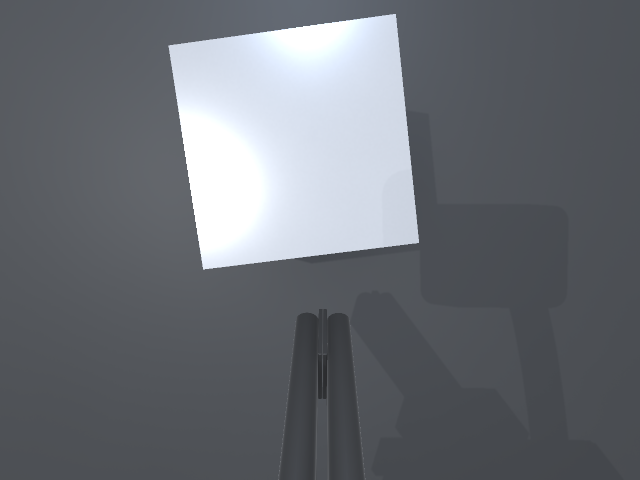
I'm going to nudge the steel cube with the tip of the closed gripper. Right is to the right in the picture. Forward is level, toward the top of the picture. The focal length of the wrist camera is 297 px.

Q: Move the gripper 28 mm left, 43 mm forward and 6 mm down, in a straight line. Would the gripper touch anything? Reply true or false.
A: true

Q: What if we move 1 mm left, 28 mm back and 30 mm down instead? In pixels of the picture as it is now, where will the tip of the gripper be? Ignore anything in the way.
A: (320, 370)

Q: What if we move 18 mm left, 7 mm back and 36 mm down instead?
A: (281, 316)

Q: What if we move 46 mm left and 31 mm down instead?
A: (211, 302)
